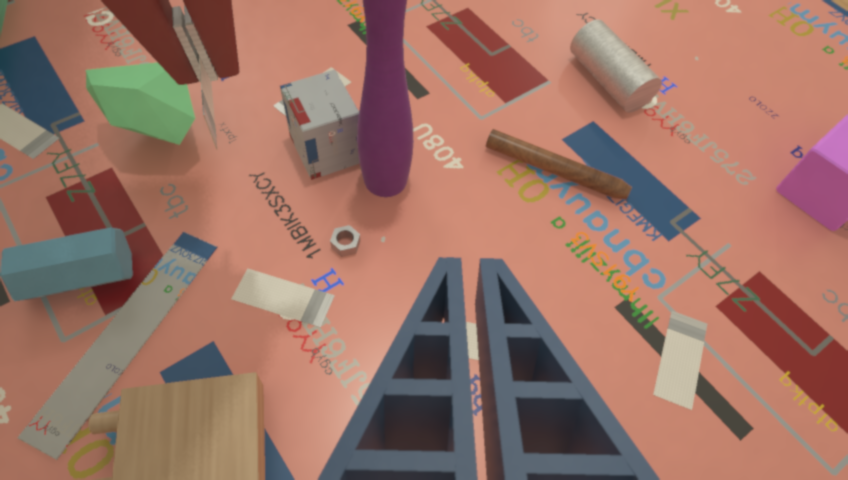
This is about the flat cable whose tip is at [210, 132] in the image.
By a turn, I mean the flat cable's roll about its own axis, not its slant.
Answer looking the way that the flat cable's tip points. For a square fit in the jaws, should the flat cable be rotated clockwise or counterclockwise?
clockwise
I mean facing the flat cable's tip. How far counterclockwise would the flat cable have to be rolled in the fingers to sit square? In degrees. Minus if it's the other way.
4
